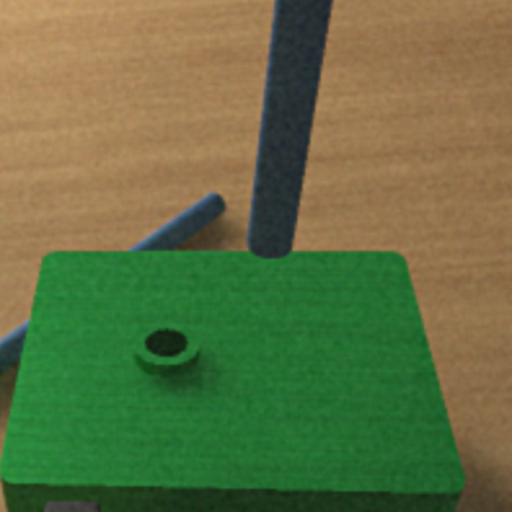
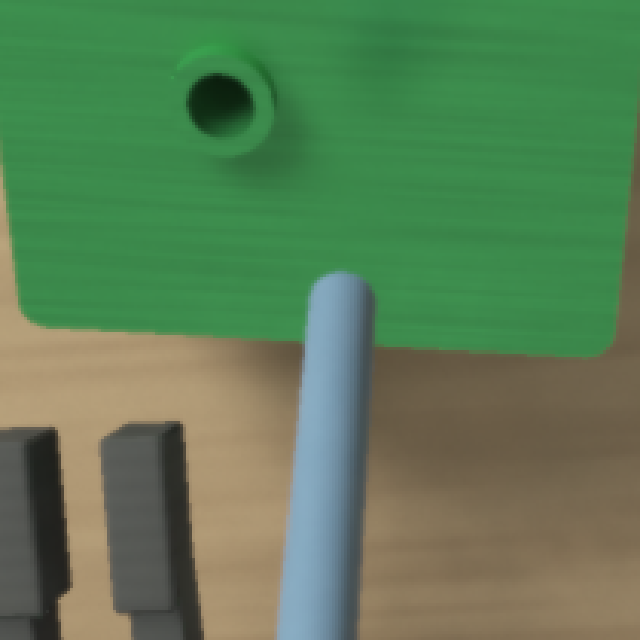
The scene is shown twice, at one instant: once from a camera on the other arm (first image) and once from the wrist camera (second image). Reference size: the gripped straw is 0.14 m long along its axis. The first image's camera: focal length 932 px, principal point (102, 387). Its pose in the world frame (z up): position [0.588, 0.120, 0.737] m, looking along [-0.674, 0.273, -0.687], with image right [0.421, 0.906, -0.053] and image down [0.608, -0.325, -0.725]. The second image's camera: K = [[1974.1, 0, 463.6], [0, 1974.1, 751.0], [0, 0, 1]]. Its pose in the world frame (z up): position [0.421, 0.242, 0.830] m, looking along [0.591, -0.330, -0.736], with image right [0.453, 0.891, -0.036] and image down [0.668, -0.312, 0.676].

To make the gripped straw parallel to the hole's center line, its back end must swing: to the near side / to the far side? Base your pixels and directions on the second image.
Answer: near side

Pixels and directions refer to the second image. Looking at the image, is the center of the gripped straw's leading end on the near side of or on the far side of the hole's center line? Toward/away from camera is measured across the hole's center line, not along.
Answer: far side

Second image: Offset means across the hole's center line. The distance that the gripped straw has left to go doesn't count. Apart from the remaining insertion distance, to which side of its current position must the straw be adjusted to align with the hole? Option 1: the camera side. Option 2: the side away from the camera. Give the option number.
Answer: 1

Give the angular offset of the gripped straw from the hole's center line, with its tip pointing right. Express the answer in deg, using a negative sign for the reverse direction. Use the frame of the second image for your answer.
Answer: -3

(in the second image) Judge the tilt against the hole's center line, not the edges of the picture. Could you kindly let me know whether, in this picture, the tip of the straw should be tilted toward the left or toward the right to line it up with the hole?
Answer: The tip should be tilted toward the right.

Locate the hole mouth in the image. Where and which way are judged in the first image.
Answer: (166, 342)

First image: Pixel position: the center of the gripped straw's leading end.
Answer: (269, 244)

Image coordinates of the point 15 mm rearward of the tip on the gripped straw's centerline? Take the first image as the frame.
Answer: (282, 150)

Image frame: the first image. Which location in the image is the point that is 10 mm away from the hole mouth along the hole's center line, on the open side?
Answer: (166, 294)

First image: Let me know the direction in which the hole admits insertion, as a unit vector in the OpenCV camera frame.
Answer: [0.05, 0.72, 0.69]

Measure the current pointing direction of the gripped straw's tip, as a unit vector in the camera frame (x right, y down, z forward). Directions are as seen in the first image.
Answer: [0.02, 0.68, 0.73]

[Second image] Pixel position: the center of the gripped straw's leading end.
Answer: (342, 301)

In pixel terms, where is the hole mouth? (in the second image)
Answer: (220, 106)

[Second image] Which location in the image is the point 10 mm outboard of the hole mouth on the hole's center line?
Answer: (208, 150)

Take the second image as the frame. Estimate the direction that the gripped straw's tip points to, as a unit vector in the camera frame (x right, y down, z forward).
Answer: [0.00, -0.72, 0.70]

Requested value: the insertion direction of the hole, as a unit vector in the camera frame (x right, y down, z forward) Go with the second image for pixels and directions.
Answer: [0.04, -0.68, 0.74]

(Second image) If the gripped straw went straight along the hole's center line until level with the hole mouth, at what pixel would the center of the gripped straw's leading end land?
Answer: (361, 182)

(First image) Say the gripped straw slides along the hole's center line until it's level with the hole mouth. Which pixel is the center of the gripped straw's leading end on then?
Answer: (258, 375)

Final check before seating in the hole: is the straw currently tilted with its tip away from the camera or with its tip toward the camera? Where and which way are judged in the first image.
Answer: It is tilted with its tip 3° away from the camera.

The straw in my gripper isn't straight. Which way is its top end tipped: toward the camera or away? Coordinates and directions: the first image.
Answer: Toward the camera.
